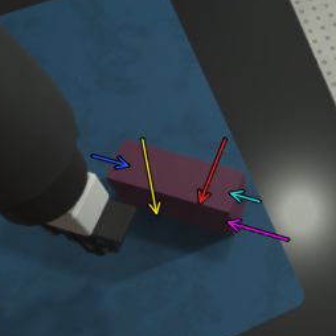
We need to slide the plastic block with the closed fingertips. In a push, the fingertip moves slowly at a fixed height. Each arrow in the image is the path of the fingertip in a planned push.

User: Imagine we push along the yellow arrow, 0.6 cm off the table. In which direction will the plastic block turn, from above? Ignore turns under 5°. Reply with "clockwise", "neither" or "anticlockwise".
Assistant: anticlockwise
